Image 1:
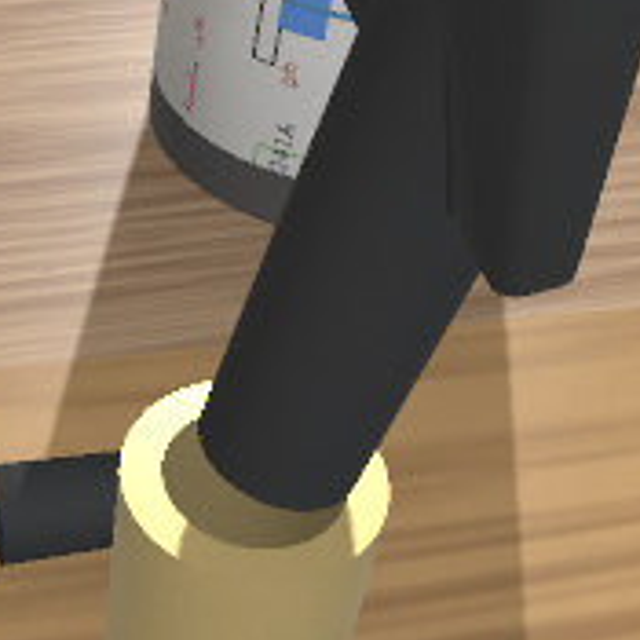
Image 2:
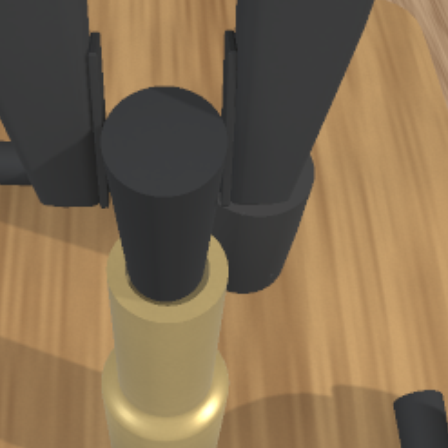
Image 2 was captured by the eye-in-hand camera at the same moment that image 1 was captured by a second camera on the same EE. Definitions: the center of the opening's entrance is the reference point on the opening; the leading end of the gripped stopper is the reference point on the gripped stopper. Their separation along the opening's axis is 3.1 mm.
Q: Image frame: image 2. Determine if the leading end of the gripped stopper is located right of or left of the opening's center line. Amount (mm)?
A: 0 mm
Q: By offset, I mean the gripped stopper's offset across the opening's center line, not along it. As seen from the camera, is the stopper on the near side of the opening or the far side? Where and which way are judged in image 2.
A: near
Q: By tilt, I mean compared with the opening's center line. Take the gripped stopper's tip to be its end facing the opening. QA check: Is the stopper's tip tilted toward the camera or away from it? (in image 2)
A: The tip is tilted 12° away from the camera.
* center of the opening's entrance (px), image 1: (255, 475)
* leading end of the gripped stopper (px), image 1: (279, 446)
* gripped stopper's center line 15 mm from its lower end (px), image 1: (358, 284)
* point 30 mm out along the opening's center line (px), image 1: (323, 124)
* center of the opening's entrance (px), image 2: (167, 268)
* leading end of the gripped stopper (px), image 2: (165, 264)
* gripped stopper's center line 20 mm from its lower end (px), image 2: (165, 212)
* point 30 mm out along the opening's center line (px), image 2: (169, 144)
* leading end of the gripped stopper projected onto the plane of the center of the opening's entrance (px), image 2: (165, 275)
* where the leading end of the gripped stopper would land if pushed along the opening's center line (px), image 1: (273, 476)
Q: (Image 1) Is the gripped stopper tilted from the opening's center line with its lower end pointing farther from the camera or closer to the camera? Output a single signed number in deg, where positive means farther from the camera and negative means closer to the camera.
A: -4
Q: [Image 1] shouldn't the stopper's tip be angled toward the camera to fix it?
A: no
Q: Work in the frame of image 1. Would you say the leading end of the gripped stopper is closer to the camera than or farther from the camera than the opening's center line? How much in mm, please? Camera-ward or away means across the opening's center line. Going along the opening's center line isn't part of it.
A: 0 mm
